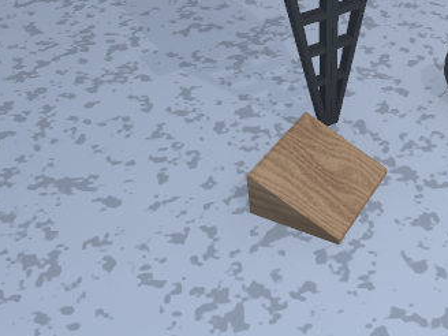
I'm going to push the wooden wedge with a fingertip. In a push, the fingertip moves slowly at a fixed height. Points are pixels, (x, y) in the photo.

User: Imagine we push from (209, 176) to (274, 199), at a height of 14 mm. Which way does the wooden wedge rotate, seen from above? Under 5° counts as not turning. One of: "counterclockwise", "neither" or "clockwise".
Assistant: counterclockwise
